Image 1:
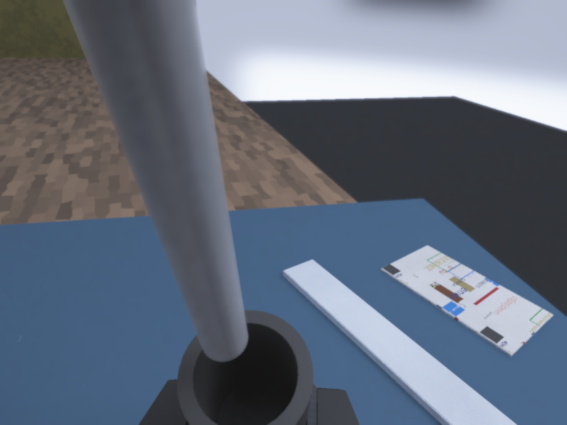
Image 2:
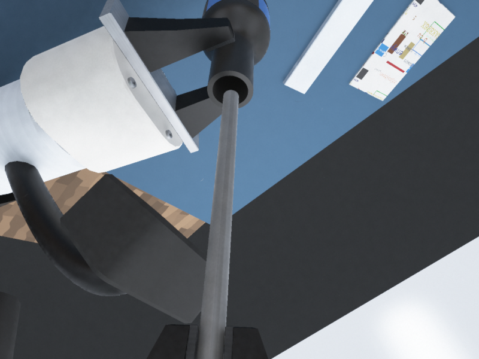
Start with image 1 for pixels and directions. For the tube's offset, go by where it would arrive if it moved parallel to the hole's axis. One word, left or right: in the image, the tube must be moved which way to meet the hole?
right
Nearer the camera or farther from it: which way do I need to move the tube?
Nearer the camera.
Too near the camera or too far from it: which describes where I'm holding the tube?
Too far from it.
